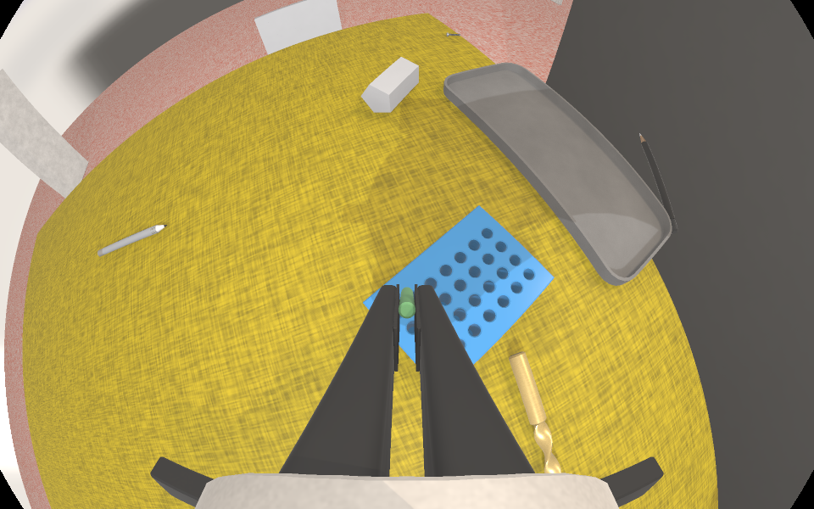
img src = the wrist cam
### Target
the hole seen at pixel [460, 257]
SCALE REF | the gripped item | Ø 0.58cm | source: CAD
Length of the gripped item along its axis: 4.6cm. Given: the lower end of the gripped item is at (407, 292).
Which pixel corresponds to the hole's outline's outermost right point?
(466, 258)

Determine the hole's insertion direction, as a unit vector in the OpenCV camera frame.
[0.03, 0.37, 0.93]

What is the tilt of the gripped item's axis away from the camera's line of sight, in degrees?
8°

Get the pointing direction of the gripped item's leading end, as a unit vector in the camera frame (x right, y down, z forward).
[0.00, 0.00, 1.00]

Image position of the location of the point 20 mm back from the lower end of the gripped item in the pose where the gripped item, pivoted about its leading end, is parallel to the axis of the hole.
(405, 281)

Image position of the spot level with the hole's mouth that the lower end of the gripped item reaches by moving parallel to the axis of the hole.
(407, 296)

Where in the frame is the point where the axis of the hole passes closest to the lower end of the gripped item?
(462, 250)

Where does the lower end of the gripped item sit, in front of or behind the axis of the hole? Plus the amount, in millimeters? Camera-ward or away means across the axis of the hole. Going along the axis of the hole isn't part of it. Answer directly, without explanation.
in front, 27.5 mm

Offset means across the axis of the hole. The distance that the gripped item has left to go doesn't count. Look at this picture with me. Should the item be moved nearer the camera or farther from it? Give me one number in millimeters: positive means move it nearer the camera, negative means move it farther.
-27.5 mm

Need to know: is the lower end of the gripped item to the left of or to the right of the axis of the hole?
left

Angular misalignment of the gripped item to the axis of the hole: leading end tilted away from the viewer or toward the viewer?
away

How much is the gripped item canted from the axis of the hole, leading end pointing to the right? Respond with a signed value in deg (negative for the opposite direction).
-6

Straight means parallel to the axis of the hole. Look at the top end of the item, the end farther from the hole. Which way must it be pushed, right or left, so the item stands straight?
Left
